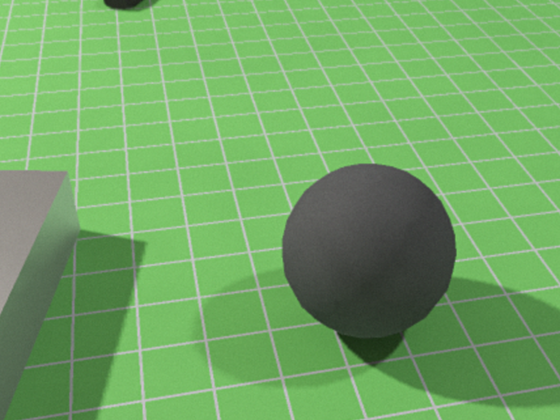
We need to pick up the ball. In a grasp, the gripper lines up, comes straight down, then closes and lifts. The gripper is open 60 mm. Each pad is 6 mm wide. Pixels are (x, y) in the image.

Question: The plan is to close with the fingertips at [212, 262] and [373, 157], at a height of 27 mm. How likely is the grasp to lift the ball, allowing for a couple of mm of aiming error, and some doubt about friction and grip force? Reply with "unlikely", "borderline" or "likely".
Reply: unlikely
